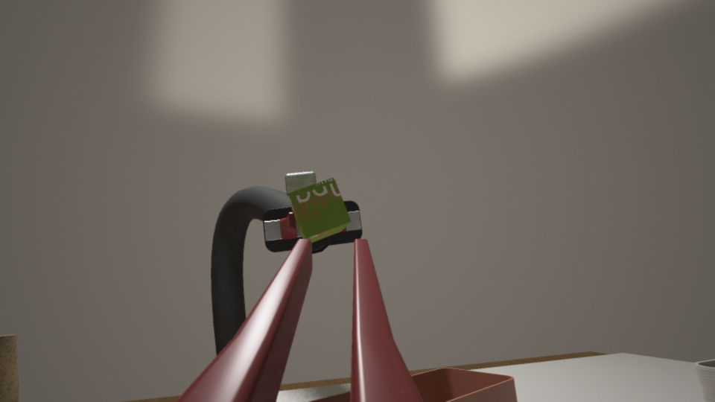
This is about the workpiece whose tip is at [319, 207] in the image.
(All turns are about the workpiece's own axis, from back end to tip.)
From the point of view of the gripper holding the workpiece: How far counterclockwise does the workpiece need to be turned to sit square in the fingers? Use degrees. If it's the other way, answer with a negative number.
14
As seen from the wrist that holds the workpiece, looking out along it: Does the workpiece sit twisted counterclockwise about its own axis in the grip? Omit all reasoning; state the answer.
No
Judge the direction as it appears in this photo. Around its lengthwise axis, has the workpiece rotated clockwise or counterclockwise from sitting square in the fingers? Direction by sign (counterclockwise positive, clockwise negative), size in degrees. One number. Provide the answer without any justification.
14
